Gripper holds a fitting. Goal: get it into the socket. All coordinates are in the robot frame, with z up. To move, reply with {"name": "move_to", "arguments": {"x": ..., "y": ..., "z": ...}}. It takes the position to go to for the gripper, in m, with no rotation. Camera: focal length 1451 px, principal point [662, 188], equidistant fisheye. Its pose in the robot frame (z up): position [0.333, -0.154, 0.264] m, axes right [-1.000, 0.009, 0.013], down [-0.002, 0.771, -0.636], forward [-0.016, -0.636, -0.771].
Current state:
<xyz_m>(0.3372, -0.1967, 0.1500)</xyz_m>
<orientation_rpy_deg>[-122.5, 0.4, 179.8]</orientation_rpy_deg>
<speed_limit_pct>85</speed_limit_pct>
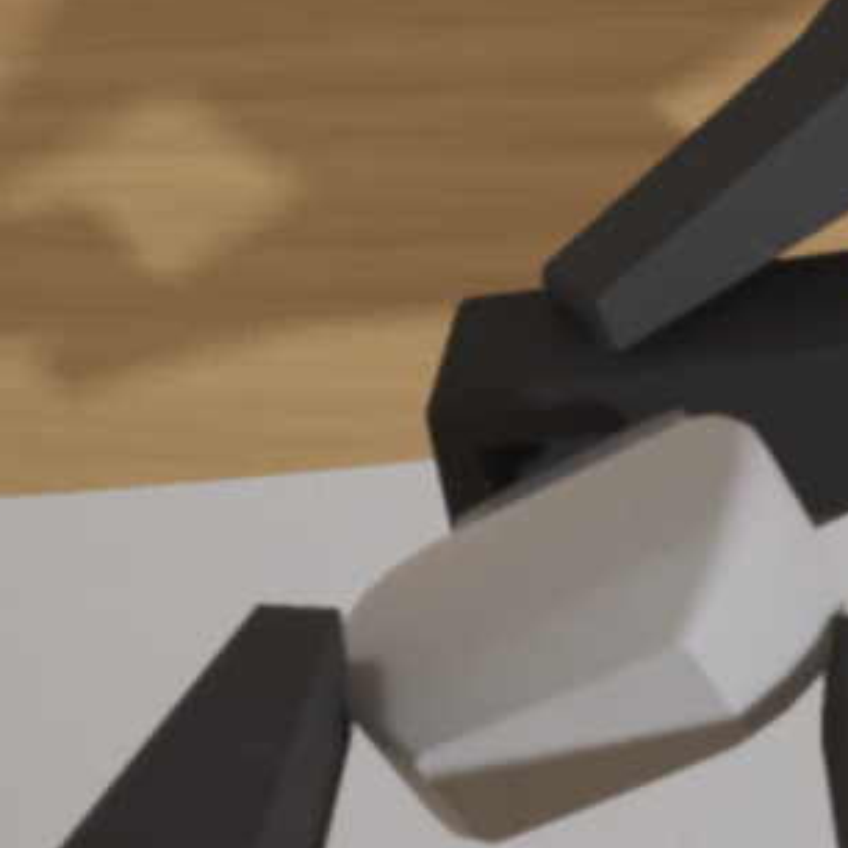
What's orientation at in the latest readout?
[-122.5, 0.4, 179.8]

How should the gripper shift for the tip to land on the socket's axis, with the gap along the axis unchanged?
{"name": "move_to", "arguments": {"x": 0.3361, "y": -0.1958, "z": 0.1486}}
